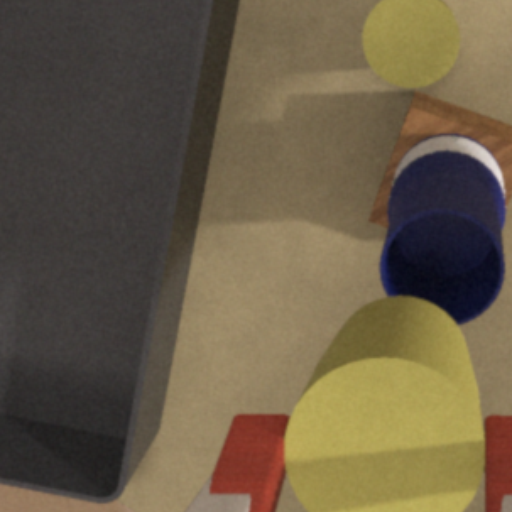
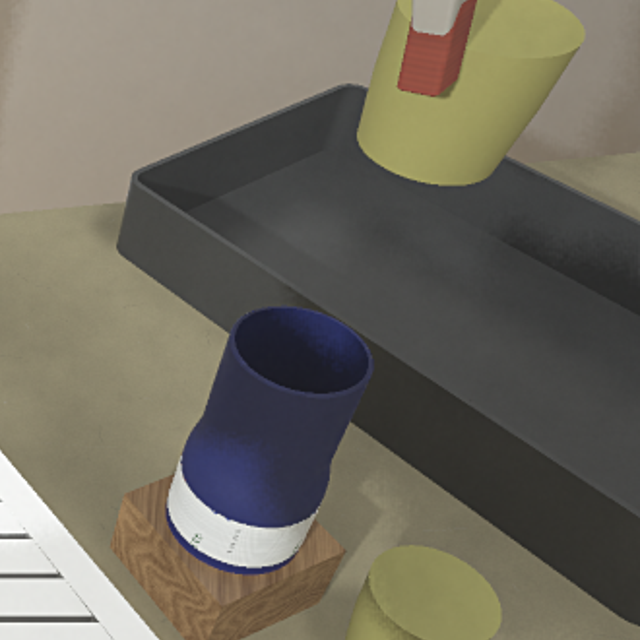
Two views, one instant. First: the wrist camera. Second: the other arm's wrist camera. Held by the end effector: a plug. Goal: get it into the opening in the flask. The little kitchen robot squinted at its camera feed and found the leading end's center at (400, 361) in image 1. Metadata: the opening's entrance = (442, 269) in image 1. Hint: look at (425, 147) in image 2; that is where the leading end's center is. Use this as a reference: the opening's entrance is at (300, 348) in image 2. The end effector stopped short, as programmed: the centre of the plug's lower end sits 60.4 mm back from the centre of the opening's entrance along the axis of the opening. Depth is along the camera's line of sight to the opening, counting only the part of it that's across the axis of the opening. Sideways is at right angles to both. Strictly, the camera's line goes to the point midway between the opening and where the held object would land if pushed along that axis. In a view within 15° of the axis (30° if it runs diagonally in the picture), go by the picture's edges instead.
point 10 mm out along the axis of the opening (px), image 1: (441, 285)
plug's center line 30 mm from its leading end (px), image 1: (385, 448)
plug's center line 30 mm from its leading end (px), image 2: (486, 20)
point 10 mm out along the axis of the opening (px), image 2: (312, 319)
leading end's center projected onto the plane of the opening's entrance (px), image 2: (338, 348)
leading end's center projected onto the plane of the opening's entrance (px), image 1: (418, 245)

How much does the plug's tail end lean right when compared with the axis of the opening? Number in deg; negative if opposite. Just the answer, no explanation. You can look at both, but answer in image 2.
2

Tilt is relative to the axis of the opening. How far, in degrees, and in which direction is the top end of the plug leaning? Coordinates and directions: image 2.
2° to the right

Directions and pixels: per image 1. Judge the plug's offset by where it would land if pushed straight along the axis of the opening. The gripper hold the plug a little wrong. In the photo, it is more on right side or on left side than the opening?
Left side

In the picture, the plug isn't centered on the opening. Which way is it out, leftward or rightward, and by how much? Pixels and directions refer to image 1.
Leftward, 7 mm
